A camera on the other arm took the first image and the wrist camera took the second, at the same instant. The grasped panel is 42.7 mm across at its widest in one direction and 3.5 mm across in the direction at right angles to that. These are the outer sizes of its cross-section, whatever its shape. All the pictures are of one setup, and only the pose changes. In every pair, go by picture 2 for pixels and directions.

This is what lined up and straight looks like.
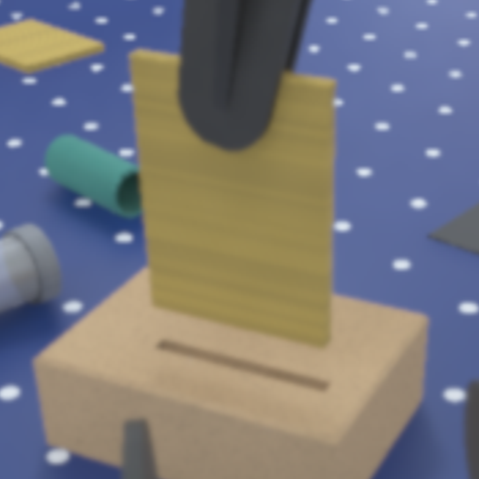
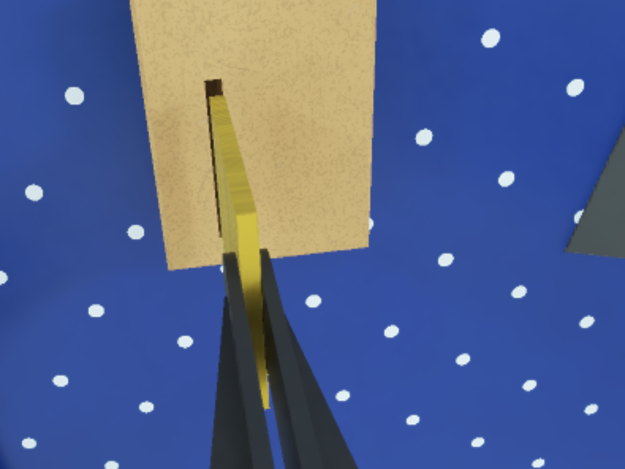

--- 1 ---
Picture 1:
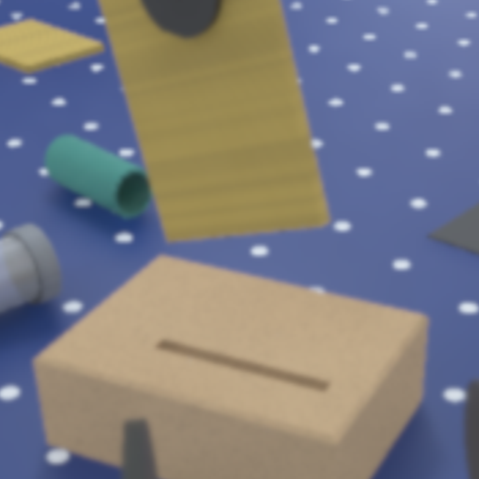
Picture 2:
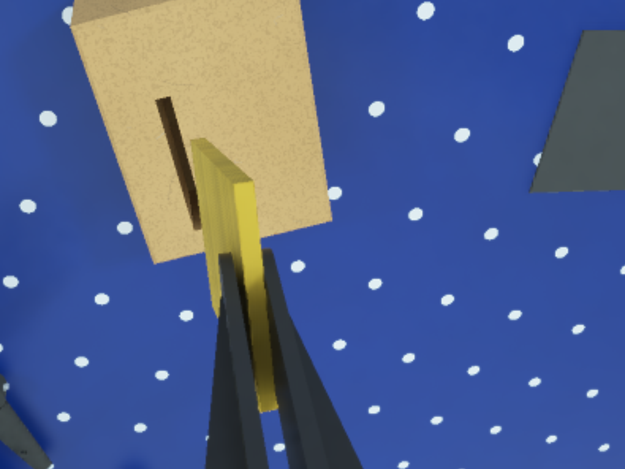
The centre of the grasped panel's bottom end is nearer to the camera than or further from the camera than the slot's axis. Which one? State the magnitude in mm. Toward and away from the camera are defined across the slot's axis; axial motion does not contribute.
nearer, 0.7 mm
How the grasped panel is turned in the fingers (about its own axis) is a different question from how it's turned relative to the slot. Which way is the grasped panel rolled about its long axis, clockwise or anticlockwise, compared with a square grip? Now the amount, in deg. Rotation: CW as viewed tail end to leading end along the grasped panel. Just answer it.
anticlockwise, 1 deg
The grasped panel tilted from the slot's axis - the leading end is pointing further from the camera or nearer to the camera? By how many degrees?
further, 19 deg
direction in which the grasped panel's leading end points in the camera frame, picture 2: [-0.18, -0.29, 0.94]

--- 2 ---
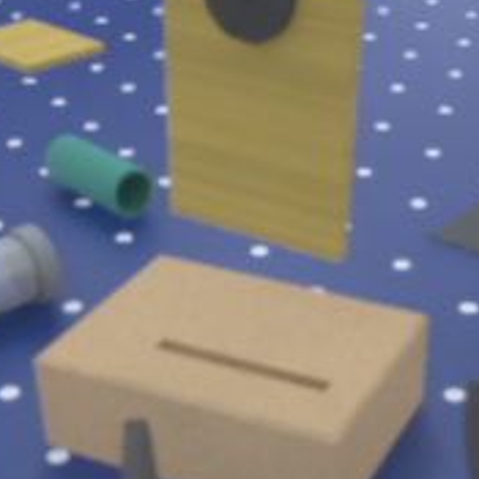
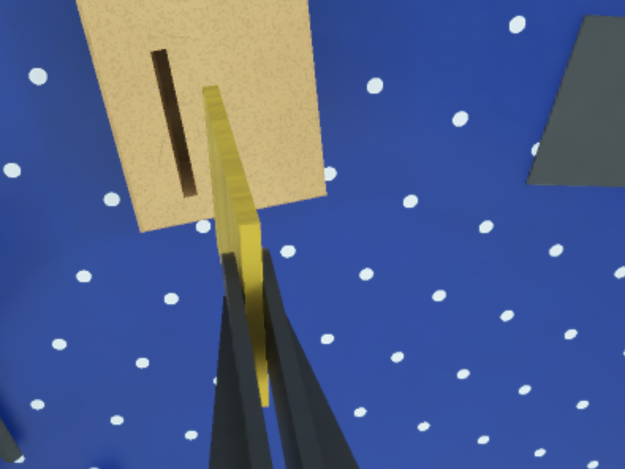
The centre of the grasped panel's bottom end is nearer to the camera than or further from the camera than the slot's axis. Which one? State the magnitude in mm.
nearer, 0.2 mm
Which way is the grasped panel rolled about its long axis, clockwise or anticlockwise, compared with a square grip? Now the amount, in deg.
0 deg
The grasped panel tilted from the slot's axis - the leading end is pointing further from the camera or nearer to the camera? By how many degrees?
nearer, 2 deg
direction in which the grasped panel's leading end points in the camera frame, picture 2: [-0.13, -0.59, 0.80]
